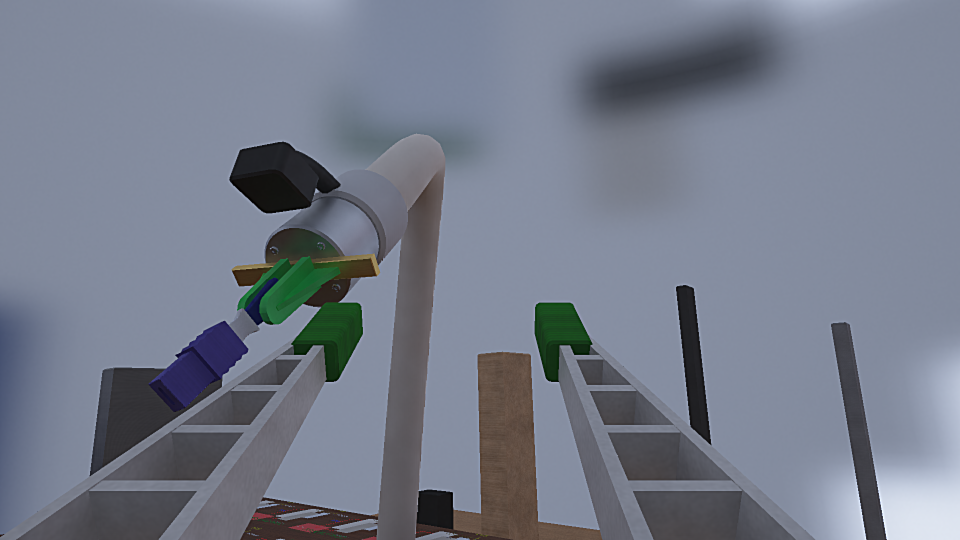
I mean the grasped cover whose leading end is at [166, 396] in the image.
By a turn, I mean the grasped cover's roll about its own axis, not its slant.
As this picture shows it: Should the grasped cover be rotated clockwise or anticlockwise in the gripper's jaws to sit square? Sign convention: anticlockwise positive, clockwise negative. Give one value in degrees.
-19
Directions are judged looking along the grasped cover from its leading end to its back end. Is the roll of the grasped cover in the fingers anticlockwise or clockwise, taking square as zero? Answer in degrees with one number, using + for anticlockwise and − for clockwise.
19
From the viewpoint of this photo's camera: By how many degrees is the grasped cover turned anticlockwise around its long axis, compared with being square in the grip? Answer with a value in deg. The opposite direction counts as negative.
19
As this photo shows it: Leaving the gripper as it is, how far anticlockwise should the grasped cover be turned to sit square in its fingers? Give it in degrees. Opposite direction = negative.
-19
